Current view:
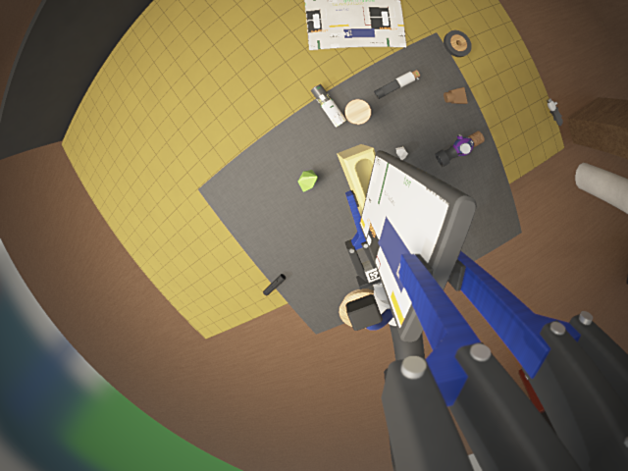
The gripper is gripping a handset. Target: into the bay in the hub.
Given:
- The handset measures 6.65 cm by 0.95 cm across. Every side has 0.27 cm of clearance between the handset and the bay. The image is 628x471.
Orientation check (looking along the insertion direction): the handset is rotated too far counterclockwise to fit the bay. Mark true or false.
False
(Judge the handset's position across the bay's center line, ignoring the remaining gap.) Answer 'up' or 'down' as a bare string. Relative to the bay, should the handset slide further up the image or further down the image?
down
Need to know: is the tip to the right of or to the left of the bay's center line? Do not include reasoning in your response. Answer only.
left
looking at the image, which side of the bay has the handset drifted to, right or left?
left
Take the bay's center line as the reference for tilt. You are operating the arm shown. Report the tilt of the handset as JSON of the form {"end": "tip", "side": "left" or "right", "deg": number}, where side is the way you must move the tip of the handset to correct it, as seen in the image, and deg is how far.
{"end": "tip", "side": "left", "deg": 2}
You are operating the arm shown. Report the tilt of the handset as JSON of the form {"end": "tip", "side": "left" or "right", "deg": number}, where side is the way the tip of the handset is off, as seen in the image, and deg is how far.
{"end": "tip", "side": "right", "deg": 2}
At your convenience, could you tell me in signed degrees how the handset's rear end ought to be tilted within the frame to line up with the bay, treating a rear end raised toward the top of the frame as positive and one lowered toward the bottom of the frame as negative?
+2°
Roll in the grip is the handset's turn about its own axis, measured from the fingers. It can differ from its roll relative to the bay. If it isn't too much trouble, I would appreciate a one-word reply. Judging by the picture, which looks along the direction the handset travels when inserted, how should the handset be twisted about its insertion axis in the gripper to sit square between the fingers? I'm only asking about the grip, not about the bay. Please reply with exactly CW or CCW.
CCW
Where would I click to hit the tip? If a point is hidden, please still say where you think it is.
[372, 190]
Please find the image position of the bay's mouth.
[376, 199]
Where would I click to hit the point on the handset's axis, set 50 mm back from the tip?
[388, 210]
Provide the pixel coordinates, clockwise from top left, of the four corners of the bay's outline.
[353, 163], [370, 156], [395, 233], [380, 239]
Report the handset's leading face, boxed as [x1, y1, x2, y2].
[361, 152, 384, 225]
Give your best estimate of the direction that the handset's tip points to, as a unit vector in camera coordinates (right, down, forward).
[0.01, -0.42, 0.91]
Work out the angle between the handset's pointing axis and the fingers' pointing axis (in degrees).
4°
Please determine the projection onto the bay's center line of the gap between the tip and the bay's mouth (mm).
1 mm
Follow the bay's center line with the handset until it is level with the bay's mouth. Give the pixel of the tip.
[372, 189]
